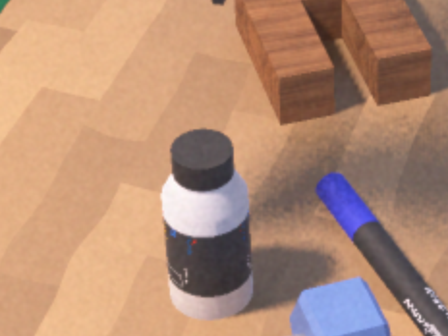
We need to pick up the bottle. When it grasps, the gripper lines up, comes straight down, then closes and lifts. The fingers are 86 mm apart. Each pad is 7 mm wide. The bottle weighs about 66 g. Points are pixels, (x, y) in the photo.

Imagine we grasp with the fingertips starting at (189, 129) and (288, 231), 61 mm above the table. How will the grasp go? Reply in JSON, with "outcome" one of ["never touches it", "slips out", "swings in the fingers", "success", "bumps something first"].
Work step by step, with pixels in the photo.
Way in: clear.
The fingers overlap it by 11 mm from their tips.
They meet a corner or a slope.
That's too steep for friction to hold.
Answer: {"outcome": "slips out"}
